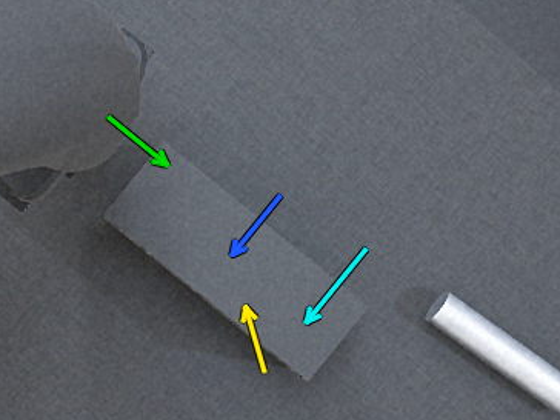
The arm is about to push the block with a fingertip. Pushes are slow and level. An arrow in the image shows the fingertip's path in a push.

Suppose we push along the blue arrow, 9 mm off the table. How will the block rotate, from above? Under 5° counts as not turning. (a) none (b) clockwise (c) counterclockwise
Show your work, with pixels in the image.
The push goes from (279, 196) to (232, 254).
In the image, it goes mostly down.
The center of mass is at (229, 260). Projected to the push's height, it's at (224, 260).
The push's line passes through the center of mass.
Pushing down, through the center of mass, slides it with almost no turn.
Answer: a
